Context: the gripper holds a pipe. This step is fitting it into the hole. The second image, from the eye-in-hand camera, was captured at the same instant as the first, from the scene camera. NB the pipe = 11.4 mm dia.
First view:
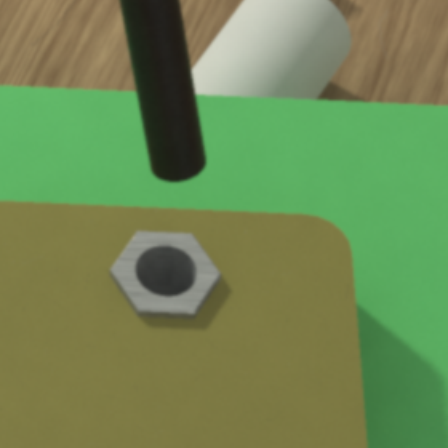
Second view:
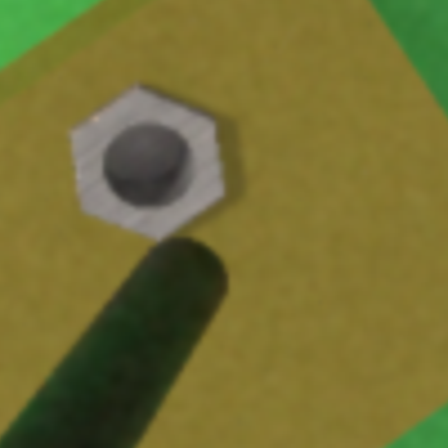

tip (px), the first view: [178, 163]
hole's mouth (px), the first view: [166, 270]
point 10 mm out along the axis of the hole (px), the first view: [171, 244]
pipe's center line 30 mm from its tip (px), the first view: [157, 46]
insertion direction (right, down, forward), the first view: [-0.05, 0.57, 0.82]
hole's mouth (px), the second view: [149, 166]
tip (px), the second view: [183, 279]
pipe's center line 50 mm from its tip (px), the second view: [84, 423]
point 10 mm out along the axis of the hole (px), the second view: [157, 186]
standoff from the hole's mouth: 41.2 mm
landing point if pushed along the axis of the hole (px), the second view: [146, 185]
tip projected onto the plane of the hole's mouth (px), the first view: [156, 278]

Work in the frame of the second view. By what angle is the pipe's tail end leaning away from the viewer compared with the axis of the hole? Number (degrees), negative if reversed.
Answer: -9

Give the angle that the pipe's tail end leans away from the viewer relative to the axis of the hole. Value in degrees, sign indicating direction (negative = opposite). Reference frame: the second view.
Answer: -9

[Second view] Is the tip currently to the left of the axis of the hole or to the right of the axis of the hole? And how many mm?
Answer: left, 1.4 mm

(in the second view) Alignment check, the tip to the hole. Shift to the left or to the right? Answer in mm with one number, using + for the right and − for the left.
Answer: 1.4

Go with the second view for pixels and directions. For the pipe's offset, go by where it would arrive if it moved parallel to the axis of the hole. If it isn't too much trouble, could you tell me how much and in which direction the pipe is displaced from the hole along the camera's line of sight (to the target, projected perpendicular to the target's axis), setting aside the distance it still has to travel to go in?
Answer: 2.6 mm away from the camera

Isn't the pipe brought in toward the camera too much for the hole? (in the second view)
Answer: No

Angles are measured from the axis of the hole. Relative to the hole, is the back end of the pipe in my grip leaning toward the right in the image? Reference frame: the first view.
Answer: No

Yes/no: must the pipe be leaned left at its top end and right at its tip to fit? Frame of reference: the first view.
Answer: no
